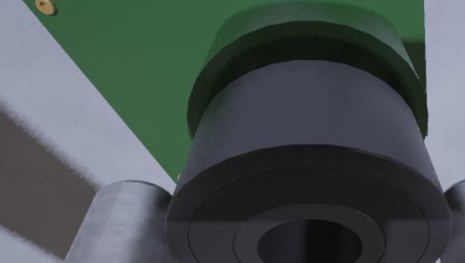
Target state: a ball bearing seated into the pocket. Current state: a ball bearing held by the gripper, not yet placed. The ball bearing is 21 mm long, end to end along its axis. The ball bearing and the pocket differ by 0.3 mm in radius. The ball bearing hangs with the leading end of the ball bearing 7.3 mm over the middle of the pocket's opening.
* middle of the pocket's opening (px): (308, 140)
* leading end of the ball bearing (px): (309, 162)
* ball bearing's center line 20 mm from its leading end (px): (309, 243)
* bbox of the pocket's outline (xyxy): [203, 40, 412, 205]
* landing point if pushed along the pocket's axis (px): (308, 140)

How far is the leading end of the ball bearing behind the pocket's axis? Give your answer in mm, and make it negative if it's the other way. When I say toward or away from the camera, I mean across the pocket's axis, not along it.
0.0

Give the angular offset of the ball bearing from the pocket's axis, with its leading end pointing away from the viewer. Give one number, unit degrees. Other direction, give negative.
0
